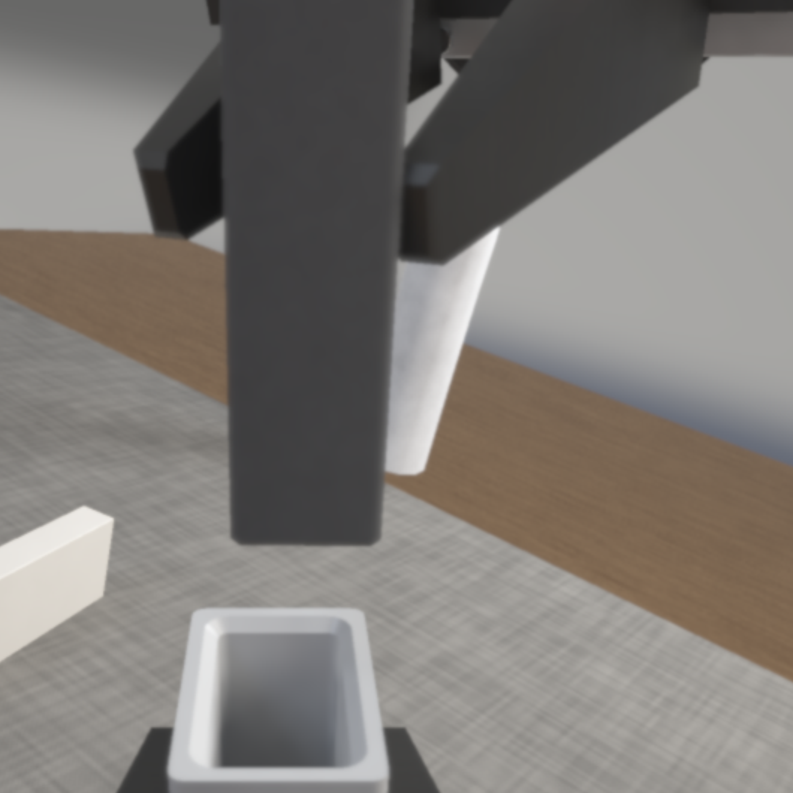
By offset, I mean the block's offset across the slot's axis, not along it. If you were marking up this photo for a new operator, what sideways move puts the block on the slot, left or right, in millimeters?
Left, 3 mm
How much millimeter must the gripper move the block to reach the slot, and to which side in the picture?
3 mm to the left
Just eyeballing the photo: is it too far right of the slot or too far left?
It's too far right.
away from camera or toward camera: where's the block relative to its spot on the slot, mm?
away from camera, 7 mm
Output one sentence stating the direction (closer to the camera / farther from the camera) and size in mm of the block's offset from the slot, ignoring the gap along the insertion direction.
The block is 7 mm farther from the camera.
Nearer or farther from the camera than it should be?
farther
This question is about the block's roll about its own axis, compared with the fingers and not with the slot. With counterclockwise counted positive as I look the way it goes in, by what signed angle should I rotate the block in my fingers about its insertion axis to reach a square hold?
-29°
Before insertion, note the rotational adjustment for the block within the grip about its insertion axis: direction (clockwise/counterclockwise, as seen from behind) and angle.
Clockwise, 29°
